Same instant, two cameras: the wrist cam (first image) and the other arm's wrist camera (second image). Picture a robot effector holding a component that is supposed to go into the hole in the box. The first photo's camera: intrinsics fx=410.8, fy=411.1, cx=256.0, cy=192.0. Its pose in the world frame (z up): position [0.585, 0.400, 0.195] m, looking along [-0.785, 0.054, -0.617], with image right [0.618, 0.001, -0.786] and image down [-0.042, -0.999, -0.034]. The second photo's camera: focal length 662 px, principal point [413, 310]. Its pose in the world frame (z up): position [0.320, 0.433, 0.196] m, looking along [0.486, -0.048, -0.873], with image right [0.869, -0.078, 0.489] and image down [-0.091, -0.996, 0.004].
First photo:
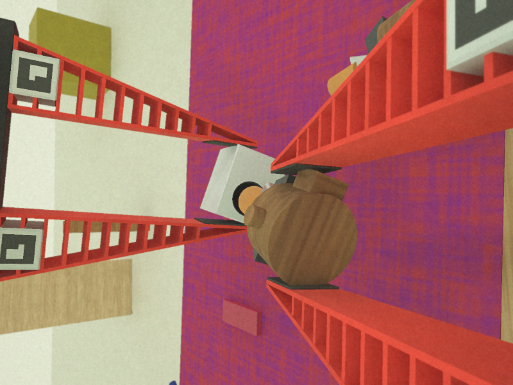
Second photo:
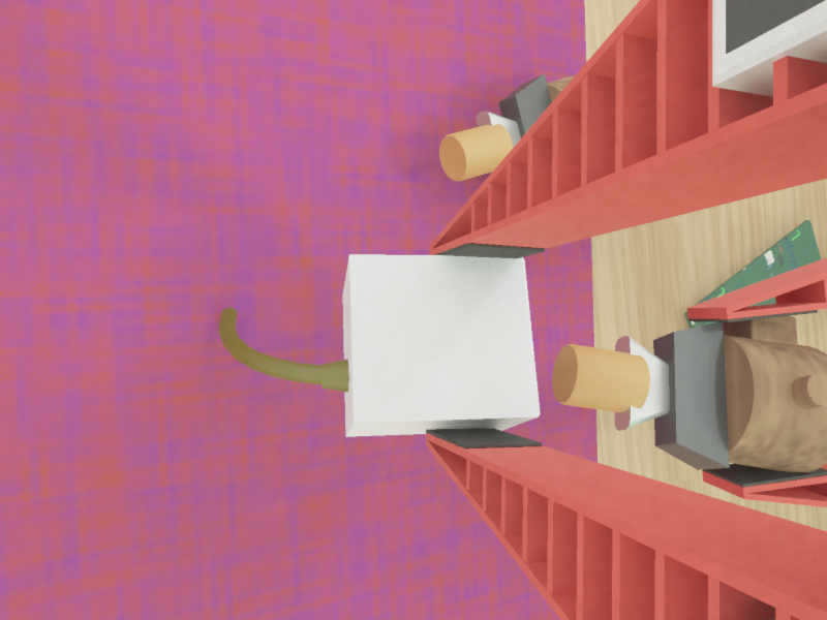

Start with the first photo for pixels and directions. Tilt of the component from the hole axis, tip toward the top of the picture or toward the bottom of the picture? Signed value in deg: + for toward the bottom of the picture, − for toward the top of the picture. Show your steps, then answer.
Tip at [252, 200]
50 mm back along its center line: [295, 229]
If it were straight, that would be at [293, 207]
The difference has a component of 21.6 px toward the bottom of the picture
At about 2.71 px/mm, that's 21.6 / 2.71 = 8.0 mm
Its rear end leans asin(8.0 / 50) = 9° that way, so its tip points toward the top of the picture
Answer: -9
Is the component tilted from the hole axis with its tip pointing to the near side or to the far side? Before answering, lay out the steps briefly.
Tip at [252, 200]
50 mm back along its center line: [295, 229]
If it were straight, that would be at [293, 207]
The difference has a component of 6.0 px to the far side
At about 2.49 px/mm, that's 6.0 / 2.49 = 2.4 mm
Its rear end leans asin(2.4 / 50) = 3° that way, so its tip points to the near side
Answer: near side
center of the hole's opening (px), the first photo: [249, 198]
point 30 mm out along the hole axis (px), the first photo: [269, 201]
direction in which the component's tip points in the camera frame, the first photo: [-0.33, -0.19, 0.93]
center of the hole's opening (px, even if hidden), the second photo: [515, 372]
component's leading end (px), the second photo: [564, 373]
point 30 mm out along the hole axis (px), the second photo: [631, 369]
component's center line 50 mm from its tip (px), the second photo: [744, 400]
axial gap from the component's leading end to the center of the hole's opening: 11.6 mm
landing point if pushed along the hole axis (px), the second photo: [518, 374]
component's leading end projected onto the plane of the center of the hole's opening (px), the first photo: [245, 199]
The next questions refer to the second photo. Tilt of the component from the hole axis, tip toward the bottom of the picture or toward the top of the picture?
up
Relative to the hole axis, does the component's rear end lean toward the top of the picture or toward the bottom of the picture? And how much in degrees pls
down, 9 deg
